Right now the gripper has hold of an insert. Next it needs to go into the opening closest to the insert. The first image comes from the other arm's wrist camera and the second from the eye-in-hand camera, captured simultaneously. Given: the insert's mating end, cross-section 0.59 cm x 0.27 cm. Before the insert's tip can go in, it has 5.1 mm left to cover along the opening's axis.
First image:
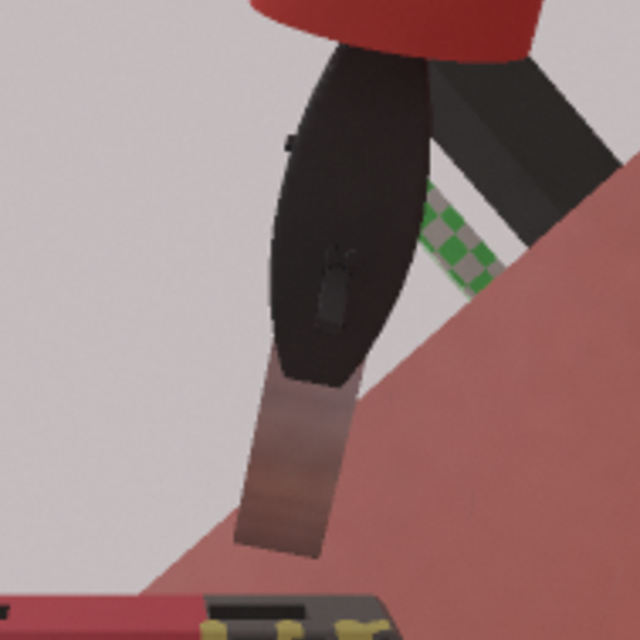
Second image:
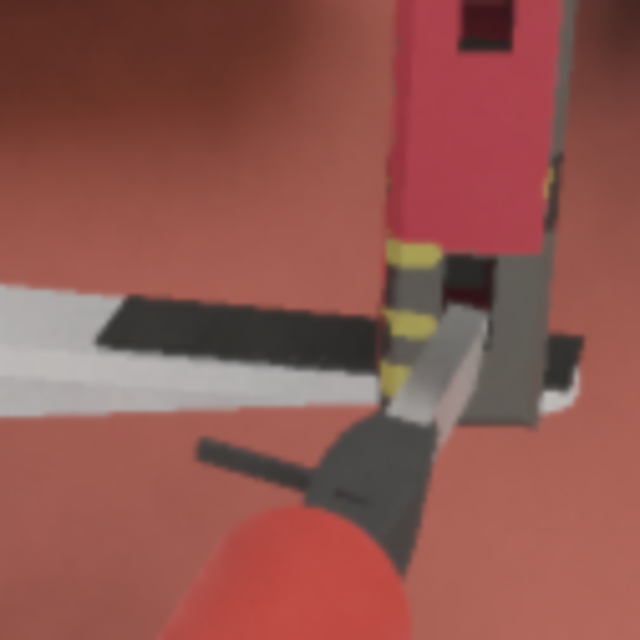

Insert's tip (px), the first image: [277, 542]
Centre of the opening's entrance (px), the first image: [258, 612]
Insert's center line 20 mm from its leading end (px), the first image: [337, 263]
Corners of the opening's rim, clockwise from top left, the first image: [207, 605], [305, 605], [310, 619], [210, 619]
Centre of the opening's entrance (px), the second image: [467, 302]
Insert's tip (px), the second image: [463, 344]
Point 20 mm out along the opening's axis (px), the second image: [476, 416]
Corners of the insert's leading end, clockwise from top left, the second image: [452, 301], [491, 312], [475, 387], [436, 376]
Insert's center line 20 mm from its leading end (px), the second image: [376, 497]
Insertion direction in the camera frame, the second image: [0.10, -0.49, 0.87]
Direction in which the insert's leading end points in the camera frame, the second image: [0.37, -0.57, 0.73]
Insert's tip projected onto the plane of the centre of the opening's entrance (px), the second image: [461, 317]
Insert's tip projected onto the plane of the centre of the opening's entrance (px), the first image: [275, 613]
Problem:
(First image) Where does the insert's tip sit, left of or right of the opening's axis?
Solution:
Right
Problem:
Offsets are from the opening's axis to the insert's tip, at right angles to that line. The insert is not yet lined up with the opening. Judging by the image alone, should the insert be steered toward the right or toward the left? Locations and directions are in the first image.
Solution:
Toward the left
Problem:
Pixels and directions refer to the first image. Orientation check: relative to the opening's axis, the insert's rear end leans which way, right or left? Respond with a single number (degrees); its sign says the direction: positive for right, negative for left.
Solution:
9
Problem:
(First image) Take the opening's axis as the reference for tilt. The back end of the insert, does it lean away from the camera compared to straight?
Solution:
No
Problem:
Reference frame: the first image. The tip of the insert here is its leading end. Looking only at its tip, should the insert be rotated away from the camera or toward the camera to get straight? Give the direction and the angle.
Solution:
Toward the camera, 16°
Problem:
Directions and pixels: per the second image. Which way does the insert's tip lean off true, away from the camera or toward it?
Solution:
Toward
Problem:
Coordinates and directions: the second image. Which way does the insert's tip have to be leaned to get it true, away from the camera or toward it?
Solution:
Away
